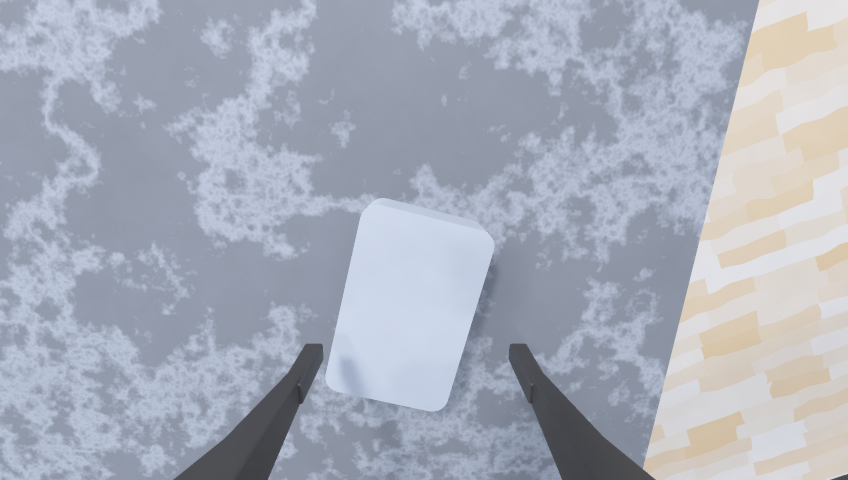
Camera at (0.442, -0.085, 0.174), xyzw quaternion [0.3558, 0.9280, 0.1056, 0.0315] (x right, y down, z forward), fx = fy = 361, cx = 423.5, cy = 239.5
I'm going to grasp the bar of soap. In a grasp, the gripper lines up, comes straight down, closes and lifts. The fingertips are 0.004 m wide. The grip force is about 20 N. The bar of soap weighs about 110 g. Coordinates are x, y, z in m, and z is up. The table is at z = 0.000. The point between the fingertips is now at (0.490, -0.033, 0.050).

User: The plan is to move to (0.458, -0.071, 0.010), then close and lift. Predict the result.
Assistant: It slips out as the fingers close.

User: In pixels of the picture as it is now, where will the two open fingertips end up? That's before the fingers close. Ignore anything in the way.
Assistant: (335, 205) and (488, 206)

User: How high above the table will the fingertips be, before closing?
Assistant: 0.010 m

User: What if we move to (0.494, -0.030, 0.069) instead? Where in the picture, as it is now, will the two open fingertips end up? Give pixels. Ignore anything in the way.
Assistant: (305, 394) and (516, 394)

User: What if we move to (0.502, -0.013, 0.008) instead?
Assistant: (356, 349) and (494, 349)

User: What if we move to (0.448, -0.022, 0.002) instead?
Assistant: (423, 264) and (563, 264)

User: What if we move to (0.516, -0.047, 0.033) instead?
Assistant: (267, 344) and (431, 344)

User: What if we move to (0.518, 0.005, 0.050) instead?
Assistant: (342, 456) and (514, 455)

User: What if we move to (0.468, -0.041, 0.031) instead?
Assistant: (359, 281) and (526, 282)

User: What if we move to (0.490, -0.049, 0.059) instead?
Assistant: (282, 332) and (484, 332)
